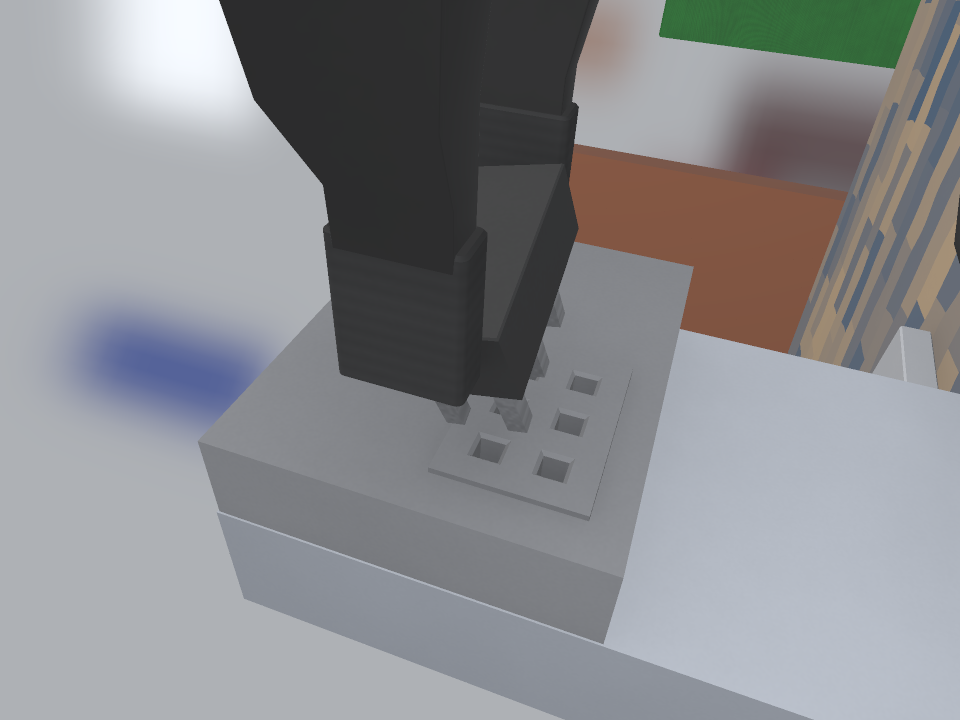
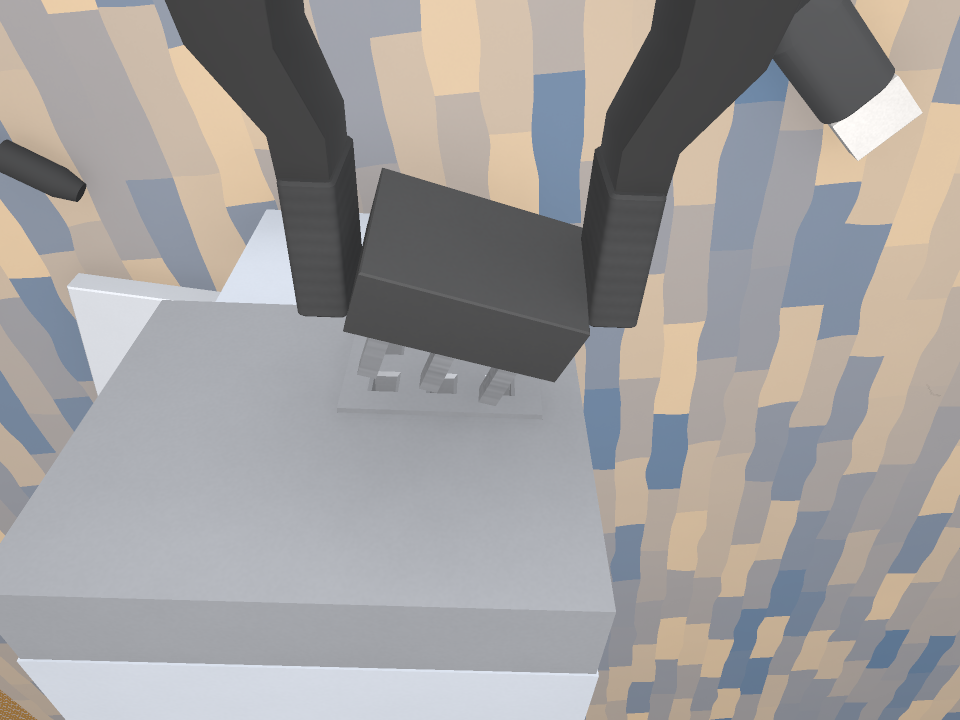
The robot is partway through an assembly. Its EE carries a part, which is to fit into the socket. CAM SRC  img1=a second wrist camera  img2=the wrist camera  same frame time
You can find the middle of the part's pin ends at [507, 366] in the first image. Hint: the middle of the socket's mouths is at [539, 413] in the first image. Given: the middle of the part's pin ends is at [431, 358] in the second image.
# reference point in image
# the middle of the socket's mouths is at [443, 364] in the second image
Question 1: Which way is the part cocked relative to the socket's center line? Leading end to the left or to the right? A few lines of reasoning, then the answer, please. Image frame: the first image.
Leading end at [507, 366]
10 mm back along its center line: [494, 332]
If it were straight, that would be at [511, 323]
The difference has a component of 16.0 px to the left
At about 5.59 px/mm, that's 16.0 / 5.59 = 2.9 mm
Its rear end leans asin(2.9 / 10) = 17° that way, so its leading end points to the right
So: right

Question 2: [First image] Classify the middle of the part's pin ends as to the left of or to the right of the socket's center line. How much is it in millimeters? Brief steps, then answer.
Leading end at [507, 366], socket at [539, 413]
Gap along the axis ≈ 7.8 mm
Pushed straight in, it lands at [505, 396]
Its miss has a component of 35.9 px to the left
Scale that way ≈ 5.18 px/mm
Offset = 35.9 / 5.18 = 6.9 mm
So: left, 6.9 mm

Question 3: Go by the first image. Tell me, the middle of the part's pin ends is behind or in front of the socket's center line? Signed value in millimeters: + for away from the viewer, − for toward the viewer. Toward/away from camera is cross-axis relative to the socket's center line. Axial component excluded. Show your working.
The first image: leading end at [507, 366], socket at [539, 413]
The second image: leading end at [431, 358], socket at [443, 364]
Let g be the gap along the axis, d the offset away from the first image's camera, and s the offset to the right in the first image
s ≈ -6.9 mm
In the first image it looks 8.0 mm out along the axis: 0.73 g + 0.69 d + 0.02 s = 8.0
In the second image it looks -2.3 mm across the axis (right is positive): -0.98 d - 0.18 s = -2.3
Solving: g = 7.7 mm, d = 3.6 mm
So: 3.6

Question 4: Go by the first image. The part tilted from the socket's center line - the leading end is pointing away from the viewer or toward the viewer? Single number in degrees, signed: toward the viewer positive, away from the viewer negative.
-14

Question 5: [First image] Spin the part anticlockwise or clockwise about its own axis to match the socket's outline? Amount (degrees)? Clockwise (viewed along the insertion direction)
0°
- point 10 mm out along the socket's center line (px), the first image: [544, 373]
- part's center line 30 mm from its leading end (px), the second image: [479, 255]
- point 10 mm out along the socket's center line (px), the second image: [443, 327]
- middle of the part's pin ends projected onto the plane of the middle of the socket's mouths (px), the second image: [432, 387]

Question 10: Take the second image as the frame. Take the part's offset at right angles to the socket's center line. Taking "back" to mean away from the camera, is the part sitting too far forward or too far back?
too far forward

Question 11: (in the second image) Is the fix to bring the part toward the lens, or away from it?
Away from the lens, 7.4 mm.
